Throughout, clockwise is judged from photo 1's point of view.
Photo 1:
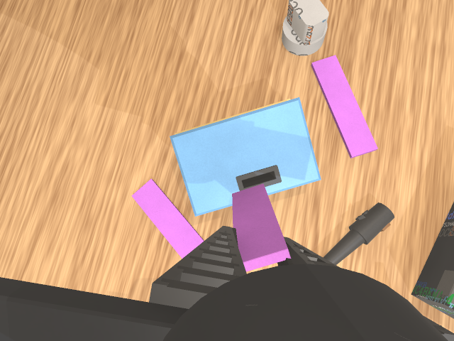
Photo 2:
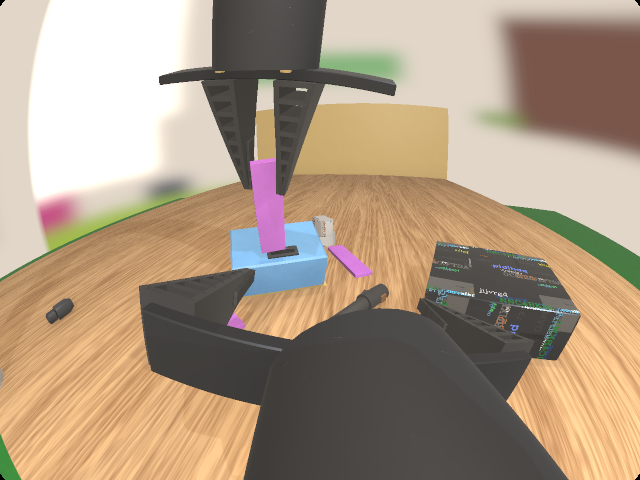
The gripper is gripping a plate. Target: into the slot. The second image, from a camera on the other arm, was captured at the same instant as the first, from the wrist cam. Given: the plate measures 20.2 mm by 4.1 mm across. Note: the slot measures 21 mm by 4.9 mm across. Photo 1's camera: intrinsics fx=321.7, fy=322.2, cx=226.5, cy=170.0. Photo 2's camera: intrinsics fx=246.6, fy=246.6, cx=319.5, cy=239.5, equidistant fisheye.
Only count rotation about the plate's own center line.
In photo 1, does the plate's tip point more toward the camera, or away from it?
away
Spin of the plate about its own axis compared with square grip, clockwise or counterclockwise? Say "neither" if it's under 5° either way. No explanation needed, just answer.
counterclockwise
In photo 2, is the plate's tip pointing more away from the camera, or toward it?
away
